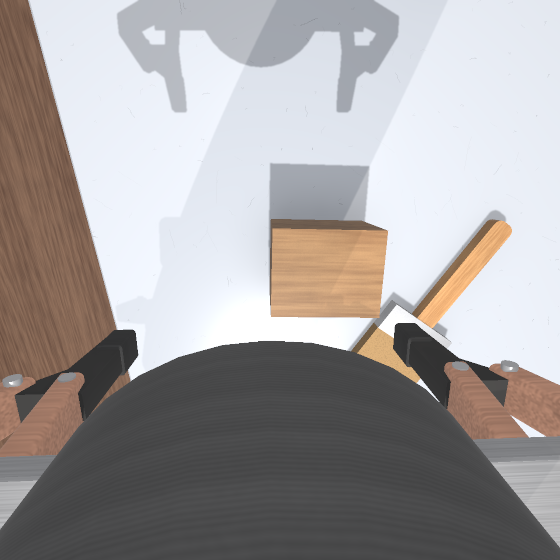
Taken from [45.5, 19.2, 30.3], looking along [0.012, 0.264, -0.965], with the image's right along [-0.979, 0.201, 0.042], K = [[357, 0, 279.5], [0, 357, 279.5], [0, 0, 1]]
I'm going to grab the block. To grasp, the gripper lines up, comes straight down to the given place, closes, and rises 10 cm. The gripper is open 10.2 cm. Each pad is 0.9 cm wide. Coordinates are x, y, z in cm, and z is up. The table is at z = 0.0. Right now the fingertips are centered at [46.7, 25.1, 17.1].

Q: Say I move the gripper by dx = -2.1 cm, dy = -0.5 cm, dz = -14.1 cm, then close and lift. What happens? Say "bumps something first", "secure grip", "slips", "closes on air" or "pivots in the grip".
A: bumps something first

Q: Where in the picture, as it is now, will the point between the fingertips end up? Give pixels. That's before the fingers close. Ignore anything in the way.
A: [290, 251]
